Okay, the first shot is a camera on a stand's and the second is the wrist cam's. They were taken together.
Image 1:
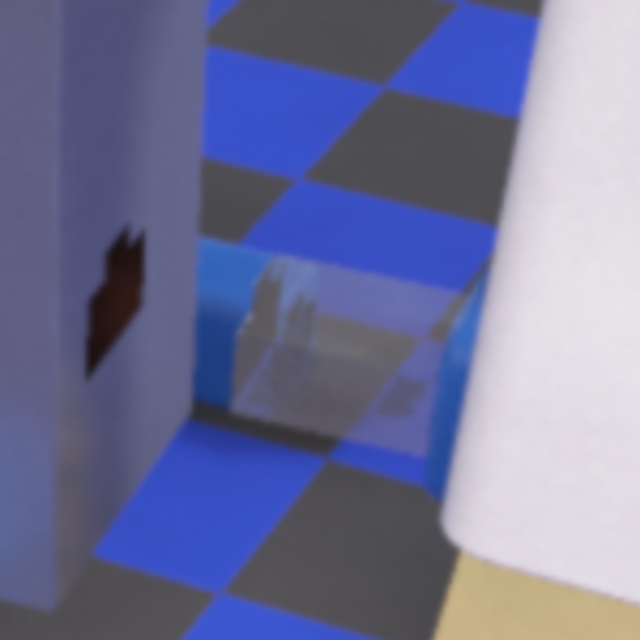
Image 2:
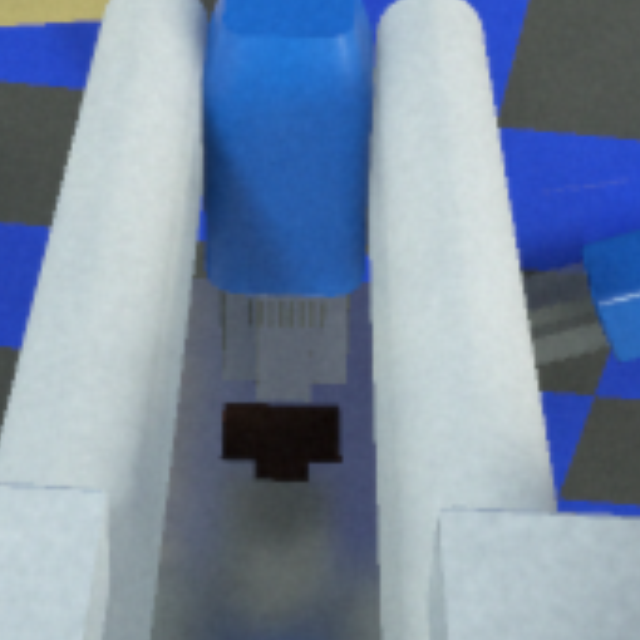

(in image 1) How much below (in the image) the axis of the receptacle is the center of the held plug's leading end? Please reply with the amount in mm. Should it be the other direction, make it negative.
+0.1
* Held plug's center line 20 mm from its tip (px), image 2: (286, 200)

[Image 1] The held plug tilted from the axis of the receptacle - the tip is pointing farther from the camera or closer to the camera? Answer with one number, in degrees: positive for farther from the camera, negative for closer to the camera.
-2
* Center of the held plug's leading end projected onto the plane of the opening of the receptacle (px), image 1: (116, 305)
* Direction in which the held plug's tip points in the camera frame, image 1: [-0.93, -0.26, 0.26]
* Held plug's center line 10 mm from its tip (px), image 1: (388, 364)
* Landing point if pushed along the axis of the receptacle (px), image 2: (281, 431)
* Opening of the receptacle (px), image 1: (115, 304)

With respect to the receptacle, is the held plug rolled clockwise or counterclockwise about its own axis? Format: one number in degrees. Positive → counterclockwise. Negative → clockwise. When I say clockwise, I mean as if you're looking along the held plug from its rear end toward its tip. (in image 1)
-2
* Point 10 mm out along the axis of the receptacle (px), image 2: (284, 365)
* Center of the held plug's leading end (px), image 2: (285, 356)
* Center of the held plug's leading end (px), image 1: (257, 335)
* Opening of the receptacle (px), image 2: (281, 432)
